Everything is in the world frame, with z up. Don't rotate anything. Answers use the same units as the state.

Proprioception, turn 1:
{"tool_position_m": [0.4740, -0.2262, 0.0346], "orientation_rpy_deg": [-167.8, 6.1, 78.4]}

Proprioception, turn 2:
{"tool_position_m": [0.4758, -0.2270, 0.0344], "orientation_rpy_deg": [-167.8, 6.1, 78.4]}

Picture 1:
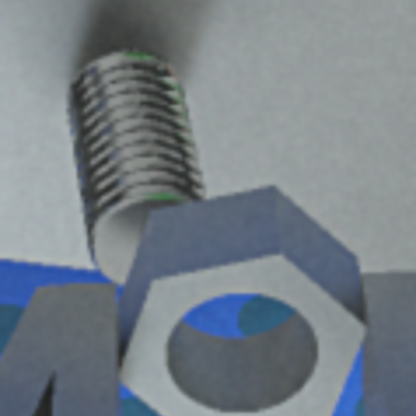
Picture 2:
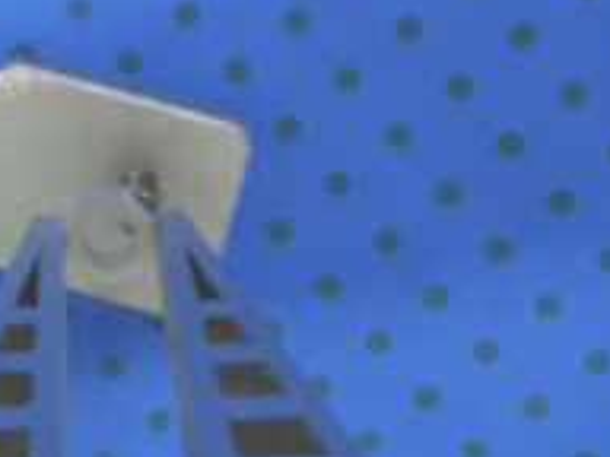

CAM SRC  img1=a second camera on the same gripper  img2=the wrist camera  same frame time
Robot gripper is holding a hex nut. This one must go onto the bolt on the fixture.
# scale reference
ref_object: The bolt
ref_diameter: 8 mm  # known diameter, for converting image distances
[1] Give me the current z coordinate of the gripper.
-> 0.0344 m

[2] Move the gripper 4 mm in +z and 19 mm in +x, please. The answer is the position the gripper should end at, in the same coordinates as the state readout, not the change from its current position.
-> [0.4948, -0.2270, 0.0384]
